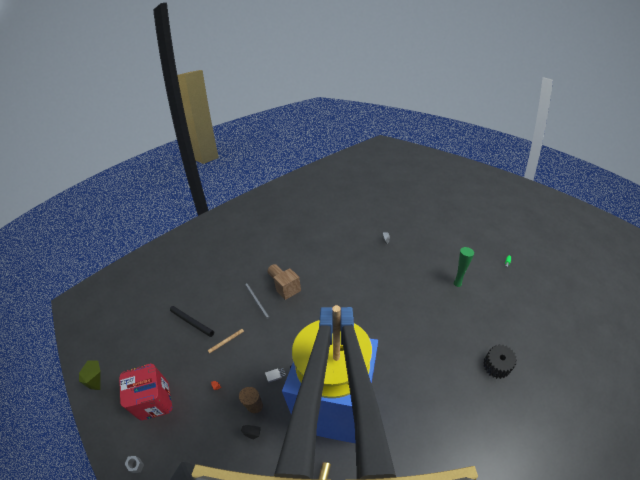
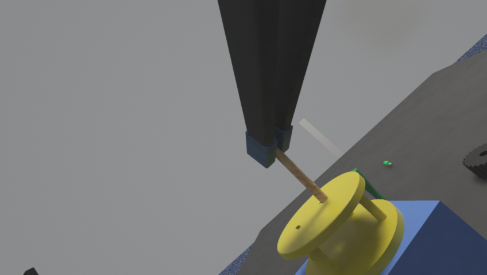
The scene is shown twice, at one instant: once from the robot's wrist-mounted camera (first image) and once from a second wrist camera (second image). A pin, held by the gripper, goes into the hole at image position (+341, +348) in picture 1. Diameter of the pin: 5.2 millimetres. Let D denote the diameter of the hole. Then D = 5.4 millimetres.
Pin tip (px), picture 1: (336, 358)
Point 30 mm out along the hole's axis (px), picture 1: (341, 325)
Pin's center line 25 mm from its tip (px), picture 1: (336, 339)
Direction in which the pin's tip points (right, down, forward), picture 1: [0.04, 0.80, 0.59]
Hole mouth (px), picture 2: (321, 200)
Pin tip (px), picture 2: (324, 200)
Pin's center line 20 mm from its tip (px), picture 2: (298, 173)
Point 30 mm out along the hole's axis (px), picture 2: (285, 165)
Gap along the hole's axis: 2 mm
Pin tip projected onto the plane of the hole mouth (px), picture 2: (327, 202)
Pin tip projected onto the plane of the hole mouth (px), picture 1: (336, 359)
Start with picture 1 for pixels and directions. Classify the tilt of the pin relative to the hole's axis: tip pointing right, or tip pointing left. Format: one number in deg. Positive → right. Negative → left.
-1
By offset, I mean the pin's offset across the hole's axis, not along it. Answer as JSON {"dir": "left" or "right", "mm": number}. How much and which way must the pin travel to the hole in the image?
{"dir": "right", "mm": 4}
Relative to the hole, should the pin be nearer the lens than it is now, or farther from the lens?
Farther
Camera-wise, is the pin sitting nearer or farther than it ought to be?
nearer
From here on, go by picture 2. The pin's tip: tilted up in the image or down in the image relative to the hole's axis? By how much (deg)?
1 degree down
